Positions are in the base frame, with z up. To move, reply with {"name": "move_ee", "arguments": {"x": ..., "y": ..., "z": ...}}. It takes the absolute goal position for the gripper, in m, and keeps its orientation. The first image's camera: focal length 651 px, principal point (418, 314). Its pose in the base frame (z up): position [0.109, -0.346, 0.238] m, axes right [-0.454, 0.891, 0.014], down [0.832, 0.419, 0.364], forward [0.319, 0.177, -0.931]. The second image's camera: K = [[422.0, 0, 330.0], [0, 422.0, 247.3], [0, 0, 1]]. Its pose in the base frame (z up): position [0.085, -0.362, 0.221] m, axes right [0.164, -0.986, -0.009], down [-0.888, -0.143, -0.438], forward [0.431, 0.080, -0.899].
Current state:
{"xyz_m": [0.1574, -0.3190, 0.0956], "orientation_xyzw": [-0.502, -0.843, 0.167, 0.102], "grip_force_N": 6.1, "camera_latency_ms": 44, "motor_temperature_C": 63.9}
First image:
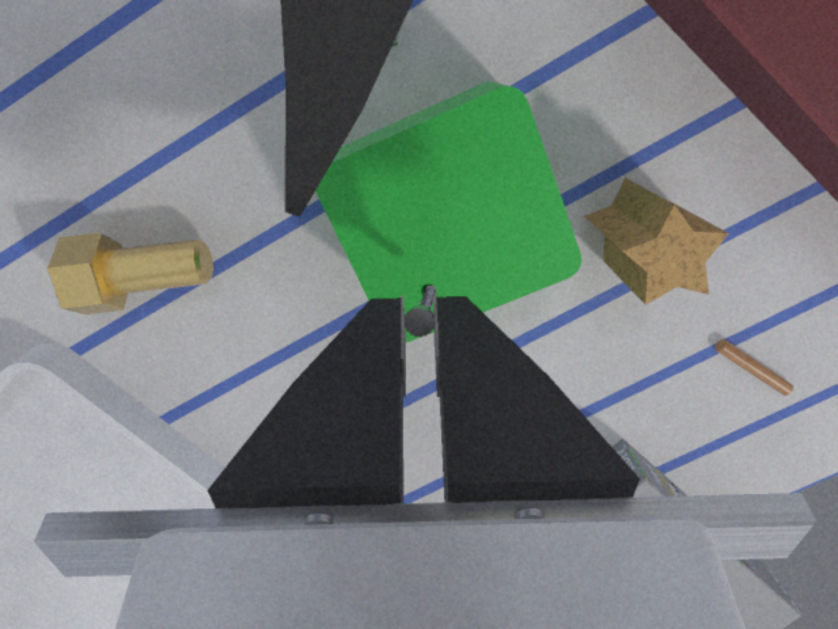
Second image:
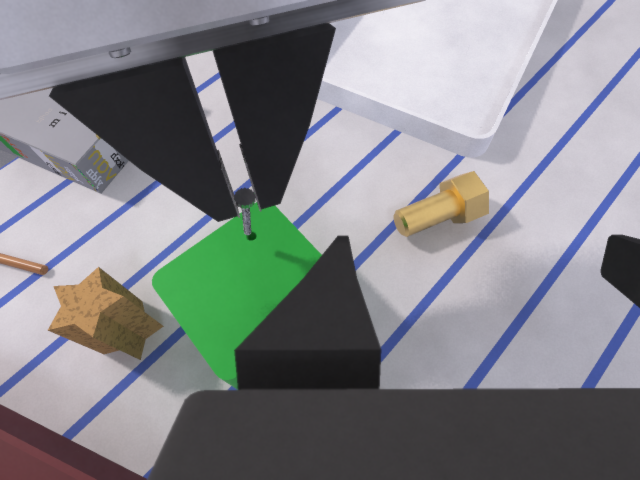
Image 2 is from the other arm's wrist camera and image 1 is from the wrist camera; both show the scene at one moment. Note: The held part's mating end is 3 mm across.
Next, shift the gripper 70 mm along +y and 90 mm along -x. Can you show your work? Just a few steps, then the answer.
Now at [0.1574, -0.3190, 0.0956]
Move by [-0.0900, 0.0700, 0.0000]
x: 0.1574 - 0.0900 = 0.0674
y: -0.3190 + 0.0700 = -0.2490
z: 0.0956 + 0.0000 = 0.0956
Answer: {"name": "move_ee", "arguments": {"x": 0.0674, "y": -0.2490, "z": 0.0956}}
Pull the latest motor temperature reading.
63.9 C
